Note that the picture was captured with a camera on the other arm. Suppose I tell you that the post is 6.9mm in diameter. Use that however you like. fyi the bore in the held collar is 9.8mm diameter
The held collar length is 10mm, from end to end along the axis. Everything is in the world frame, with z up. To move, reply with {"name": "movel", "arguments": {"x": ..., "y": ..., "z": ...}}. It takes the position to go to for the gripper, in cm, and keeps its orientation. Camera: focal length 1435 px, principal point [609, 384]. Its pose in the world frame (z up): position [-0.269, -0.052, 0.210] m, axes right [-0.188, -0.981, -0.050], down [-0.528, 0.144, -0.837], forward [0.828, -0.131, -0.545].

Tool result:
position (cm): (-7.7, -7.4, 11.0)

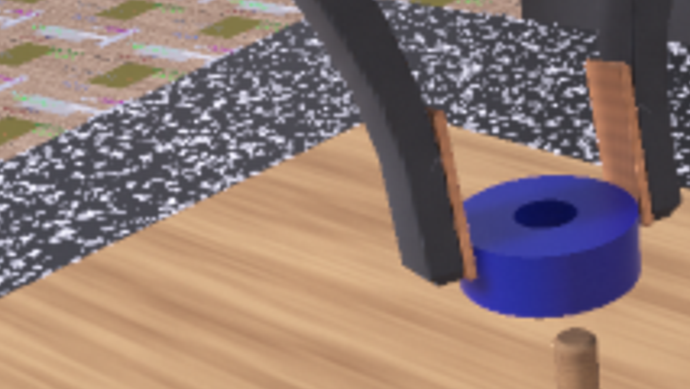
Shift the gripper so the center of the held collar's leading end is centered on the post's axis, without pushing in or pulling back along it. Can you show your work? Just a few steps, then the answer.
Now at (-7.7, -7.4, 11.0)
Move by (-0.2, -0.3, 0.0)
x: -7.7 - 0.2 = -7.9
y: -7.4 - 0.3 = -7.7
z: 11.0 + 0.0 = 11.0
Answer: {"name": "movel", "arguments": {"x": -7.9, "y": -7.7, "z": 11.0}}
